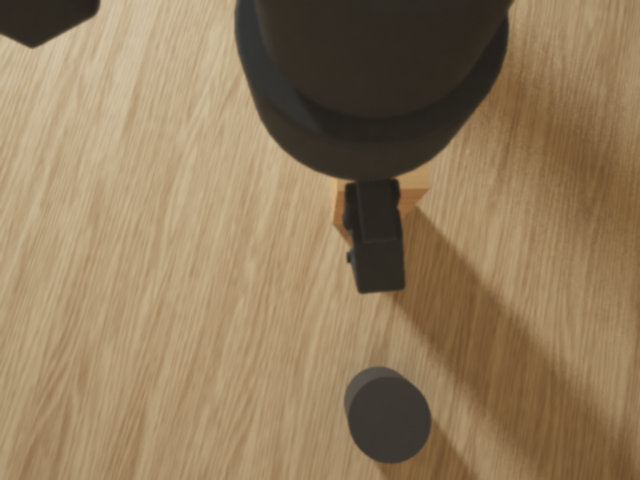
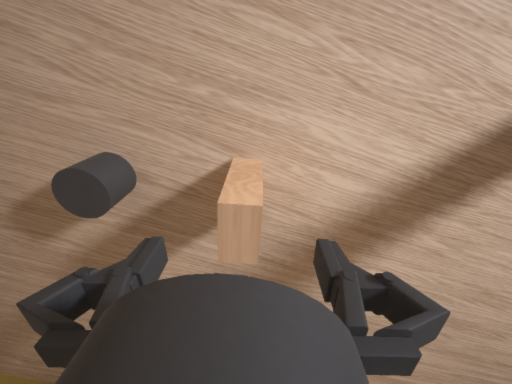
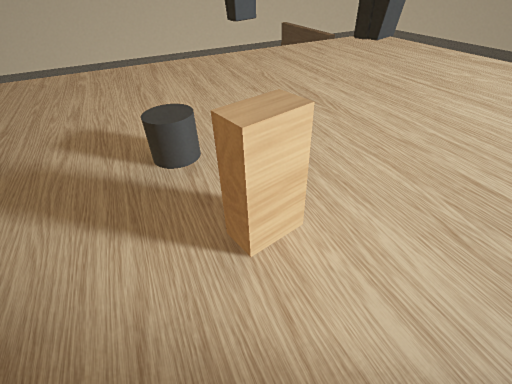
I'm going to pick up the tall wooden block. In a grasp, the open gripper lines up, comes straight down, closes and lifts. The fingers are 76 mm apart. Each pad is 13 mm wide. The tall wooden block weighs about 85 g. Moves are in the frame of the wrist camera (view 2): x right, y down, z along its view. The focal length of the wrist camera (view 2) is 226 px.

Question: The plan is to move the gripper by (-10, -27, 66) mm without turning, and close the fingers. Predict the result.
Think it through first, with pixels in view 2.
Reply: Open fingertips: (185, 195) and (280, 196)
Their height above the table: 61 mm
Way in: clear.
The fingers overlap it by 34 mm from their tips.
Width at the pads: 30 mm
Once gripped, the pads press on it head-on.
Weight: about 85 g
Center of mass: (243, 202), 14 mm horizontally from the middle of where it's gripped
The pads can hold that.
Answer: It's held firmly, and lifts cleanly.

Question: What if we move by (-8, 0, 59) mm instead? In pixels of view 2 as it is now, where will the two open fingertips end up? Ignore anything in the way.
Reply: (186, 229) and (284, 231)

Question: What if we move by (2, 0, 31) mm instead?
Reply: (188, 236) and (305, 238)
